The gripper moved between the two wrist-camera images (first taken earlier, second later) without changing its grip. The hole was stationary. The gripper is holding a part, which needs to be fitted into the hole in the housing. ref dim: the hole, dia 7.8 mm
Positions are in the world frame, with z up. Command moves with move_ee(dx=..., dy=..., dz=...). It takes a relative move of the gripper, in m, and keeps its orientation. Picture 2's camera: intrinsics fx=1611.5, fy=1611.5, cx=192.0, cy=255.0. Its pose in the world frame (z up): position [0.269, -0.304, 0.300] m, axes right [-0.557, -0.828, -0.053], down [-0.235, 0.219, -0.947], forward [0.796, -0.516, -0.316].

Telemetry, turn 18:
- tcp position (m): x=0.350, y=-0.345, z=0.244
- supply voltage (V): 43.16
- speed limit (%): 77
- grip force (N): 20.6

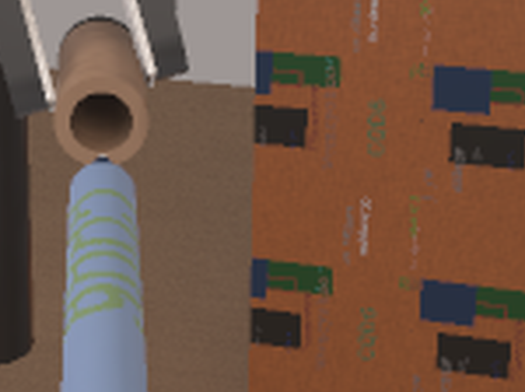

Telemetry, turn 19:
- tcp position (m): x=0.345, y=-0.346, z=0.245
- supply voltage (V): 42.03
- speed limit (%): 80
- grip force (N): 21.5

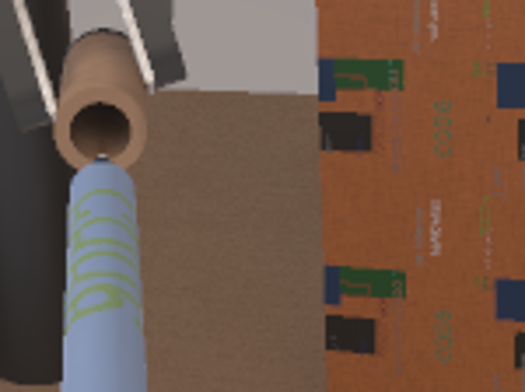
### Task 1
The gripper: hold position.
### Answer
move_ee(dx=0.000, dy=0.000, dz=0.000)
